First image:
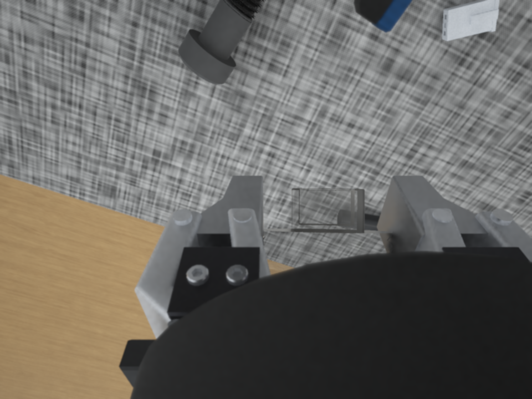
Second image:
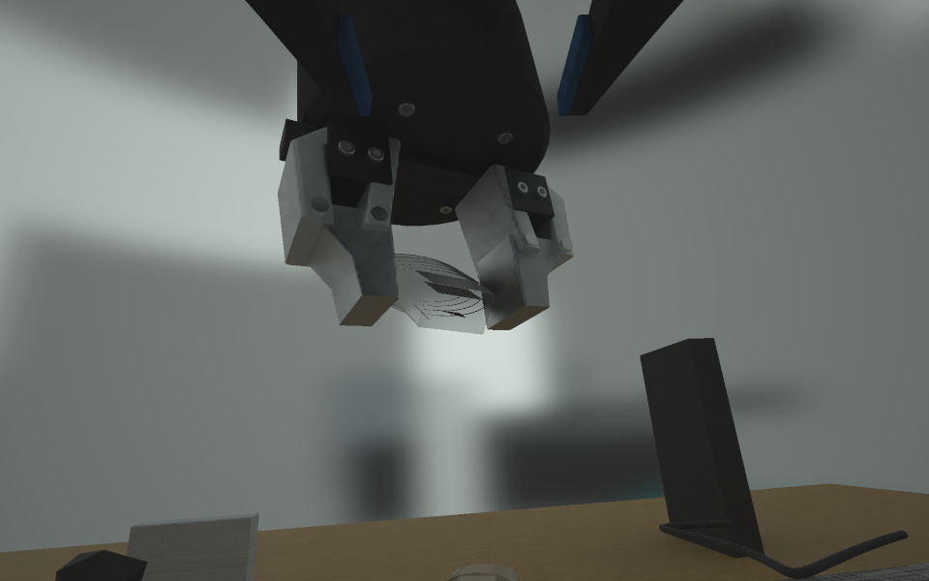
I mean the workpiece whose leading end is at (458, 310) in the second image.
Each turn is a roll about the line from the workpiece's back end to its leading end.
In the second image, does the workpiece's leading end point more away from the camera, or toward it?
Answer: toward
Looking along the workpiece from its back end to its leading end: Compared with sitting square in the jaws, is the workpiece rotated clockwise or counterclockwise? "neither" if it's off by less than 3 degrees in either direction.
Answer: counterclockwise
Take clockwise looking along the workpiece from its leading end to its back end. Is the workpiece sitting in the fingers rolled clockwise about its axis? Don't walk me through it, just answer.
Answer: yes
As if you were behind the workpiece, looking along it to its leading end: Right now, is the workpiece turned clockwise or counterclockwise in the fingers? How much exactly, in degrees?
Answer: counterclockwise, 5 degrees
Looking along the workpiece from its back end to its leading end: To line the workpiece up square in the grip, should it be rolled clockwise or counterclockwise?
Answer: clockwise
